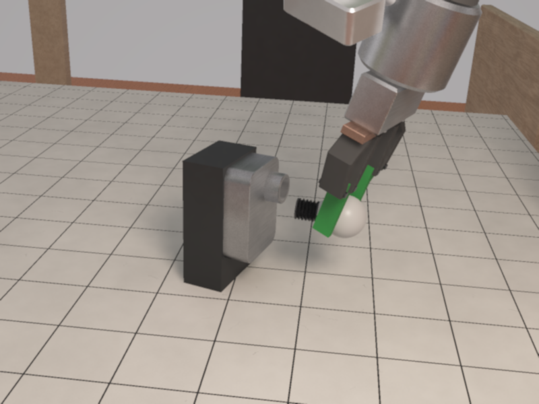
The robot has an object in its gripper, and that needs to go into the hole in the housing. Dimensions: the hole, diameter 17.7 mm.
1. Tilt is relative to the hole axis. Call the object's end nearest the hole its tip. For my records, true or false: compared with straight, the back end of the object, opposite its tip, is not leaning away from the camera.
False
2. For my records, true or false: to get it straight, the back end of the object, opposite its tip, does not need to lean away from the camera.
True
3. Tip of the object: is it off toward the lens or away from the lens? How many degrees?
Toward the lens, 11°
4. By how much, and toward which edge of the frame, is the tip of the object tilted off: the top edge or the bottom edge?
2° toward the bottom edge
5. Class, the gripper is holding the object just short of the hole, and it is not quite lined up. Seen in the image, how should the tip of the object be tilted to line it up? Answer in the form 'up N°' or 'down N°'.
up 2°
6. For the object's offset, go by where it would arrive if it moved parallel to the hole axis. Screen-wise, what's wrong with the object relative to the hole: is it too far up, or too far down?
It's too far down on the screen.
